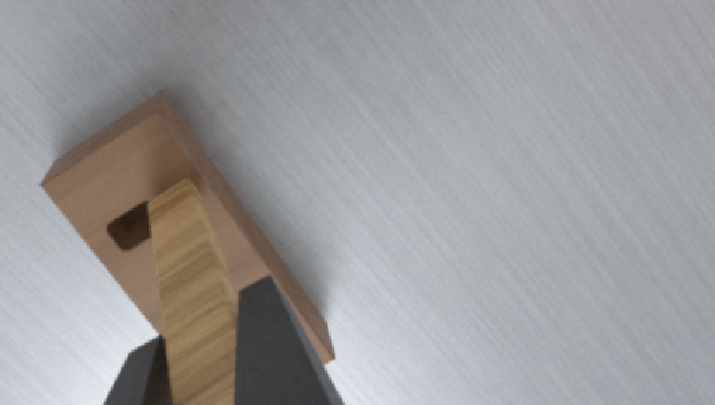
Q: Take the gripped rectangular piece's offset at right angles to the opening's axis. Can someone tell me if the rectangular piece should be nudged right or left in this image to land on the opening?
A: It should be nudged left.
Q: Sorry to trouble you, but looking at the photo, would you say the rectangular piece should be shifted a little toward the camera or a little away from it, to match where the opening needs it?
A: away
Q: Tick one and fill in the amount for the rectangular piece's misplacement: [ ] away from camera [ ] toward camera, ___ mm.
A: Toward camera, 8.7 mm
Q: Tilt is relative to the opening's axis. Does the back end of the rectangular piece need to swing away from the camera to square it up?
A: Yes
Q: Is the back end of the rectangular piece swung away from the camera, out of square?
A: No
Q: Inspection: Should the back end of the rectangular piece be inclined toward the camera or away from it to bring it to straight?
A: The back end should be inclined 6° away from the camera.
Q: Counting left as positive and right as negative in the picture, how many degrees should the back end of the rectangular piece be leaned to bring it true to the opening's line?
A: 7°
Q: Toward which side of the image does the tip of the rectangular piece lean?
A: Left
